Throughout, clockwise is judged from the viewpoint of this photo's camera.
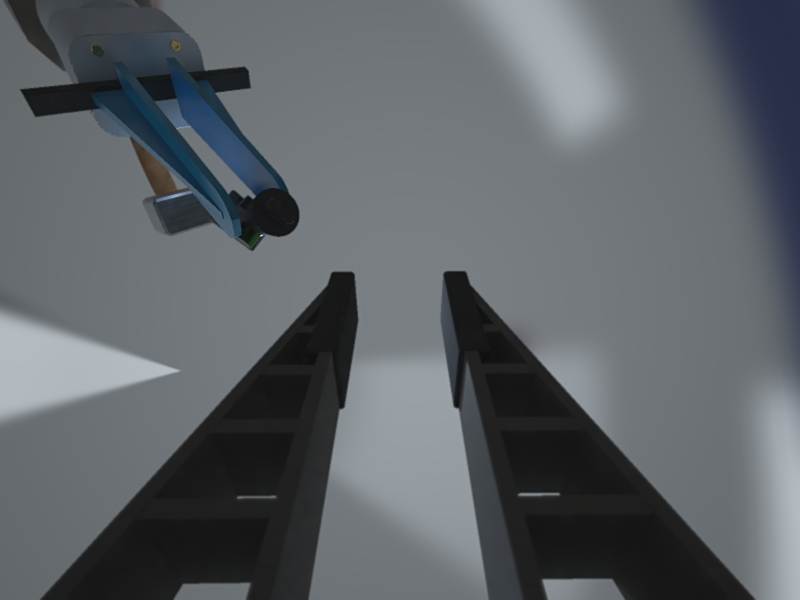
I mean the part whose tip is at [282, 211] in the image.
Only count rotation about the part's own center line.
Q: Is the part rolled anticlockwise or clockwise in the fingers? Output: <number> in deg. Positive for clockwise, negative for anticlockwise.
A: -32
